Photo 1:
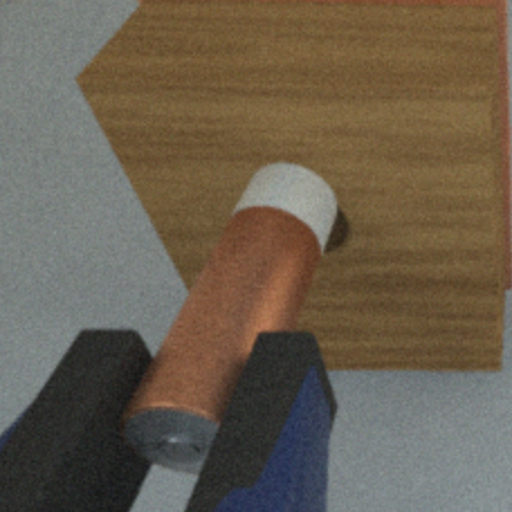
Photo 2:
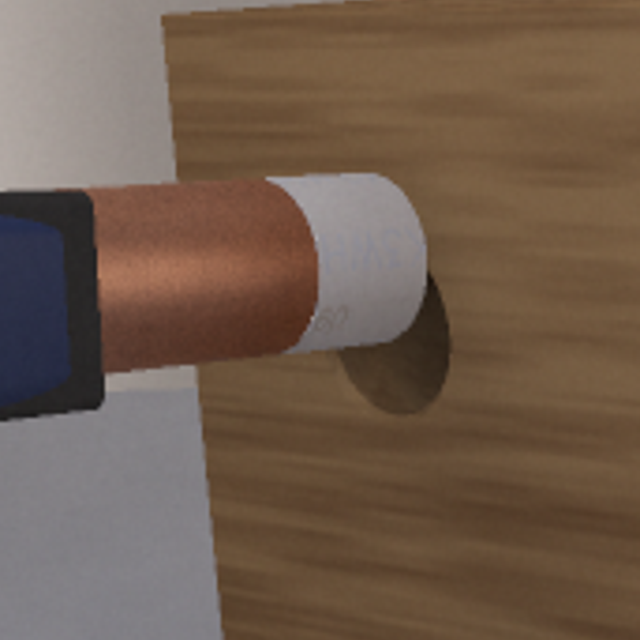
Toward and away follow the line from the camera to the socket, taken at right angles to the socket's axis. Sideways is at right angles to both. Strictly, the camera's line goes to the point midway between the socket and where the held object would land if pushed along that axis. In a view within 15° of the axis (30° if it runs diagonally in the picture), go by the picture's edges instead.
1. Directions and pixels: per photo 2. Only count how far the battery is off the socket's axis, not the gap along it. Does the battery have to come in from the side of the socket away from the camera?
No

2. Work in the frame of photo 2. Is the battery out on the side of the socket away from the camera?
No

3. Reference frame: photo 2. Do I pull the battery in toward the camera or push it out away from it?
Push it out away from the camera, 1.1 mm.

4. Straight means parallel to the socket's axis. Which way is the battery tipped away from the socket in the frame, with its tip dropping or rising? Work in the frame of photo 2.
dropping

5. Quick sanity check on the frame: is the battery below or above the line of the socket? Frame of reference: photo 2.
Above

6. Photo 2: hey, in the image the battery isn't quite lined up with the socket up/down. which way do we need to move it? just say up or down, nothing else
down

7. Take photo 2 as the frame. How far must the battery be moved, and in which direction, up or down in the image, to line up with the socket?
6.2 mm down
